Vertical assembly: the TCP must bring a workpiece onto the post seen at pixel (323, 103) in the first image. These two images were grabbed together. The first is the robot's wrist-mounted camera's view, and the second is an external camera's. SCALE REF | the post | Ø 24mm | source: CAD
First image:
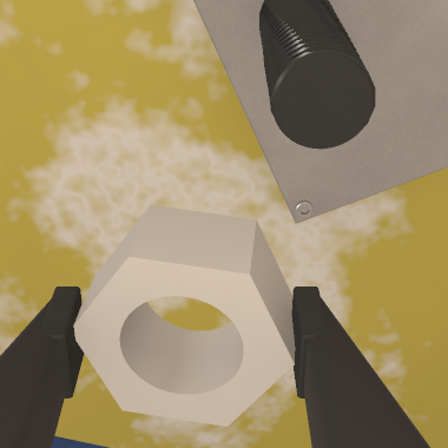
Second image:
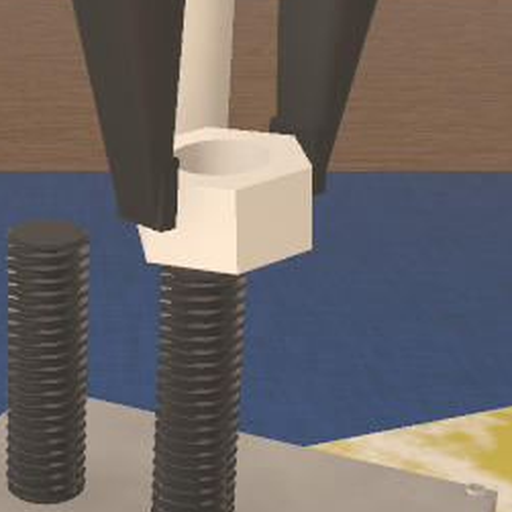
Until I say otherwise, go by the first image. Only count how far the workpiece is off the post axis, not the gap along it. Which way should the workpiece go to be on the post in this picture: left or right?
right
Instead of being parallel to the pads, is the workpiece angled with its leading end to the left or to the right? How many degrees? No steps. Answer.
Right, 6.1 degrees
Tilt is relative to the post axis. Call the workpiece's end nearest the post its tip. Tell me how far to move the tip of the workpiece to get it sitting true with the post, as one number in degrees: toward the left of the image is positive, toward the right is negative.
5.2°
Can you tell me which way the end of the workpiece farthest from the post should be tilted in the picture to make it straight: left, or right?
Right
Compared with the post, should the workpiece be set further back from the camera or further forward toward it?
Further forward
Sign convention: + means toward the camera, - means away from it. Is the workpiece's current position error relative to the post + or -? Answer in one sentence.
The error is -.
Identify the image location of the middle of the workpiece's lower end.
(195, 287)
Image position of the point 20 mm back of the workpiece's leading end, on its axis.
(181, 346)
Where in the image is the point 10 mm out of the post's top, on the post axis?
(328, 119)
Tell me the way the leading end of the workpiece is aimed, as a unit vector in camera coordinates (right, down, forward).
[0.11, -0.47, 0.87]
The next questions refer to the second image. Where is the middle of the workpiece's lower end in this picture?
(222, 237)
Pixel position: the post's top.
(203, 260)
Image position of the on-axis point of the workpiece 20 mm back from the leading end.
(220, 158)
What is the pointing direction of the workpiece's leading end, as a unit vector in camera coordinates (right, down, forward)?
[0.06, 0.92, 0.38]
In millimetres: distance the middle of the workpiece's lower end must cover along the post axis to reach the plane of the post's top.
22.2 mm
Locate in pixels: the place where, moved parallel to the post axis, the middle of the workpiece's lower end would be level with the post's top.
(218, 324)
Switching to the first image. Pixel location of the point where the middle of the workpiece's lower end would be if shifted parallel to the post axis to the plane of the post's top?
(199, 234)
